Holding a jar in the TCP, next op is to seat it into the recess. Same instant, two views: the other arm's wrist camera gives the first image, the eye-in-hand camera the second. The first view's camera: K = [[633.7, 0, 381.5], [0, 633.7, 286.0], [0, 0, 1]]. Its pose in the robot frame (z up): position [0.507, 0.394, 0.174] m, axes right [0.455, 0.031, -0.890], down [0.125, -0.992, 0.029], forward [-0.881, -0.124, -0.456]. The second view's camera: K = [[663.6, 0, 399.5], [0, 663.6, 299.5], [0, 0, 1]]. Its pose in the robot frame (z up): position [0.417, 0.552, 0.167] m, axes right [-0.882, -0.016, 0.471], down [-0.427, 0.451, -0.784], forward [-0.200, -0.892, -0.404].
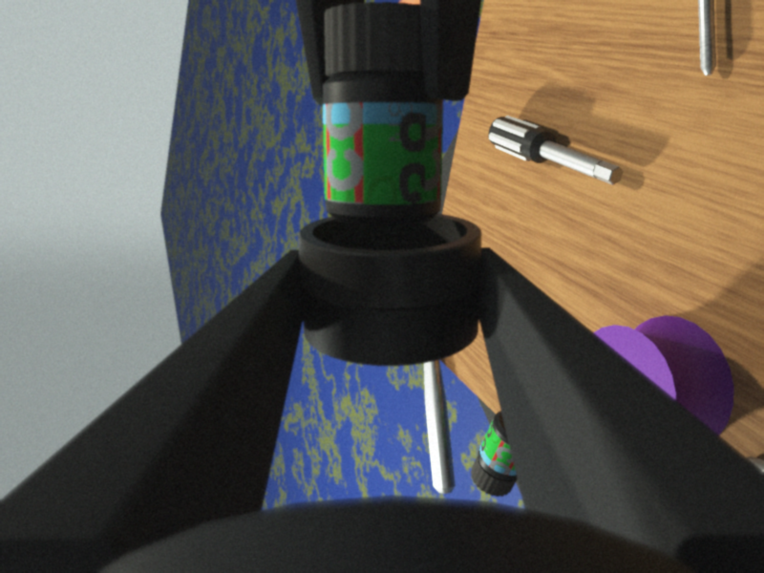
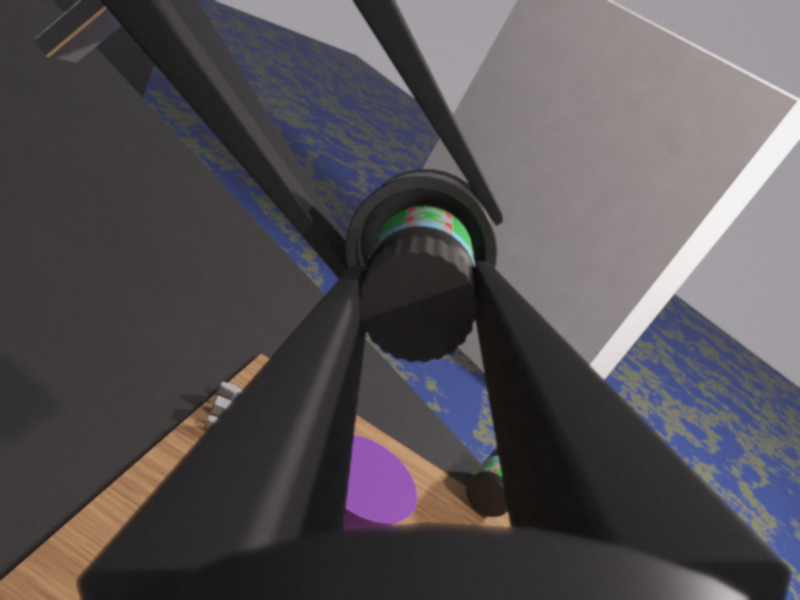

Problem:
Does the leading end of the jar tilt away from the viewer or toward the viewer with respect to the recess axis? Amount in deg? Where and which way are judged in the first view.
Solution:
toward, 5 degrees

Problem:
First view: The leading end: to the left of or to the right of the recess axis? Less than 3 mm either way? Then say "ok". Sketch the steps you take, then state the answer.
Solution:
Leading end at [383, 218], recess at [389, 229]
Gap along the axis ≈ 2.6 mm
Pushed straight in, it lands at [383, 230]
Its miss has a component of 6.4 px to the left
Scale that way ≈ 4.52 px/mm
Offset = 6.4 / 4.52 = 1.4 mm
=> ok

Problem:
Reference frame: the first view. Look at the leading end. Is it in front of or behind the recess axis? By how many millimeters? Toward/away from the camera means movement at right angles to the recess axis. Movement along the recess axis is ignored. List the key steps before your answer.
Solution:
The first view: leading end at [383, 218], recess at [389, 229]
The second view: leading end at [422, 250], recess at [420, 253]
Let g be the gap along the axis, d the offset away from the first view's camera, and s the offset to the right in the first view
s ≈ -1.4 mm
In the first view it looks 2.4 mm out along the axis: 0.97 g + 0.24 d = 2.4
In the second view it looks 0.5 mm across the axis (right is positive): 0.78 d - 0.63 s = 0.5
Solving: g = 2.6 mm, d = -0.5 mm
=> in front, 0.5 mm
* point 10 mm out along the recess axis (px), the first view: [389, 184]
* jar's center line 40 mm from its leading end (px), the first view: [383, 23]
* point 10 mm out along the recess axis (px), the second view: [417, 261]
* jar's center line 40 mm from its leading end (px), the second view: [418, 305]
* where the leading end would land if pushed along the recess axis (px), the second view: [423, 248]
